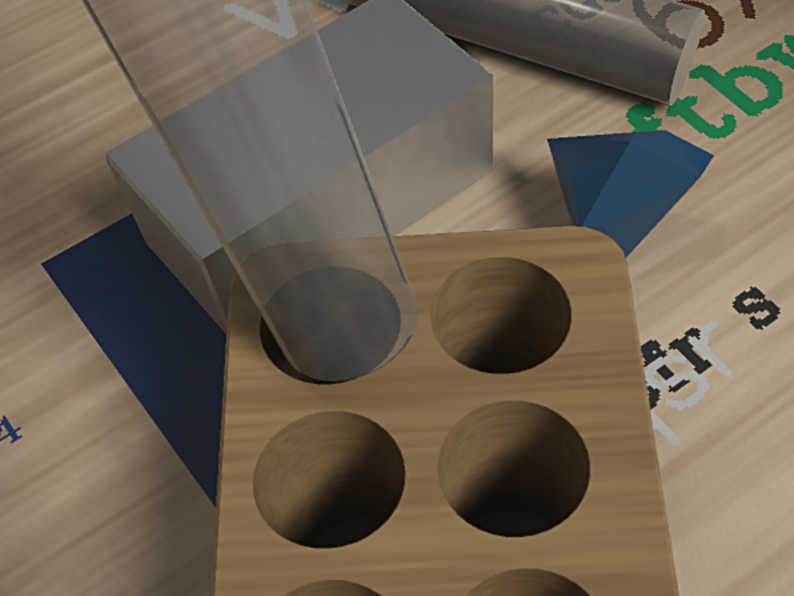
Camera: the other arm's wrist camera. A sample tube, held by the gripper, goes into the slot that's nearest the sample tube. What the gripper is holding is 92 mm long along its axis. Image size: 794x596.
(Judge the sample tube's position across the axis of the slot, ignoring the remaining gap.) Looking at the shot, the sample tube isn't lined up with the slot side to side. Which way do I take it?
Left
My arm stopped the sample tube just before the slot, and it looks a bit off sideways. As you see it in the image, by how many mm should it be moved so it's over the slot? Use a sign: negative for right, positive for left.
+3.0 mm
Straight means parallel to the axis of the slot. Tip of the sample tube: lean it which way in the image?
Left
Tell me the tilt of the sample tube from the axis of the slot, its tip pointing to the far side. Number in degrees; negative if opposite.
-8
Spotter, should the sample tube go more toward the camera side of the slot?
No
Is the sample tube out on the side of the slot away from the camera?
No
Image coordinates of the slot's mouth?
(330, 323)
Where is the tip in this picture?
(351, 327)
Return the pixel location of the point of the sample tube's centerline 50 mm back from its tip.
(219, 46)
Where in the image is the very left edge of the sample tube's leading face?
(291, 347)
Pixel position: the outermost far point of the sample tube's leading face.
(341, 283)
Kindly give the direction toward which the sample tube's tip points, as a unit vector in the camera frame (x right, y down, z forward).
[0.20, 0.52, 0.83]
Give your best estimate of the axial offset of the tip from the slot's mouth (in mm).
3.5 mm
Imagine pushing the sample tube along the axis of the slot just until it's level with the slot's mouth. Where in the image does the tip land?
(353, 340)
